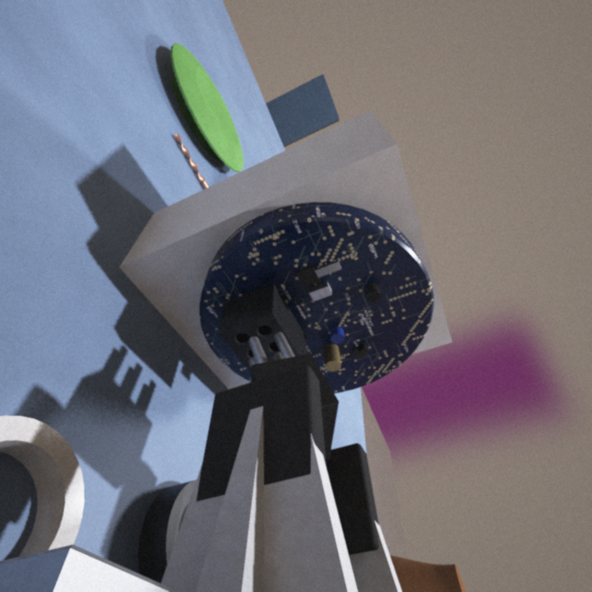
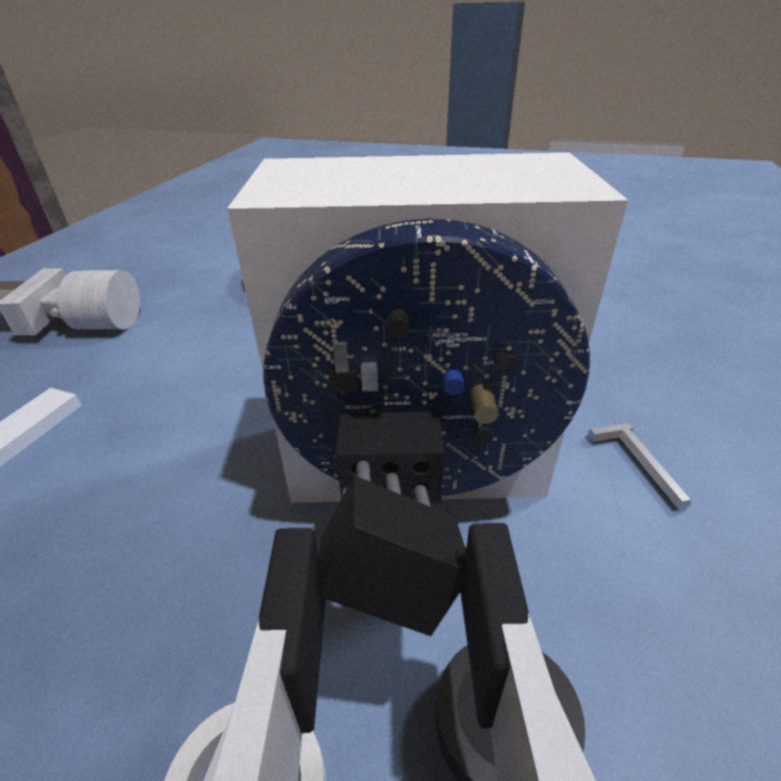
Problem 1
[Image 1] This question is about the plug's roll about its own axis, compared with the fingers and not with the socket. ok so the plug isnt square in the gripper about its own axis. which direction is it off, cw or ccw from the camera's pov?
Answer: cw
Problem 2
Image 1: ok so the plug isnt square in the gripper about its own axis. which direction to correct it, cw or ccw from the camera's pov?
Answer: ccw
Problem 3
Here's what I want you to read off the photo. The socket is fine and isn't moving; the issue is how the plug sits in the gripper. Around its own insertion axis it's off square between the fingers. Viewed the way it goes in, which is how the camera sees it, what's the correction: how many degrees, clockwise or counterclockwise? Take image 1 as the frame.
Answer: 28 degrees counterclockwise
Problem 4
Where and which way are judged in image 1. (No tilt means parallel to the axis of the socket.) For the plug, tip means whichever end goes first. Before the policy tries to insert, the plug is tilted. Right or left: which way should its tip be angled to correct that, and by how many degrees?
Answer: Right, 18 degrees
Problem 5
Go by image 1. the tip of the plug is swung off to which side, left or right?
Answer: left
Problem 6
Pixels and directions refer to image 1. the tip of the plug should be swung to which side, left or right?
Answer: right
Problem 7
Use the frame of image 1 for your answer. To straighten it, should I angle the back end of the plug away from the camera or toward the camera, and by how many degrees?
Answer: Away from the camera, 7 degrees
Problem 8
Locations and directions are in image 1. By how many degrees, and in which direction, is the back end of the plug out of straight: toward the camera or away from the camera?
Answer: 7°, toward the camera
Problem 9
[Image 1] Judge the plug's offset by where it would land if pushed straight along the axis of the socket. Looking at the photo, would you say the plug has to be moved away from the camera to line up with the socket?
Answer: Yes
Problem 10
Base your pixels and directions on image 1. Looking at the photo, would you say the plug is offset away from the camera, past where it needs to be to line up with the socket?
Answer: No
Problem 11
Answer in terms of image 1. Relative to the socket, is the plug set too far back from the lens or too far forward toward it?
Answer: Too far forward toward the lens, 2.1 mm.
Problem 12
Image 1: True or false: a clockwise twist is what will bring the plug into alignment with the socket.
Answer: False
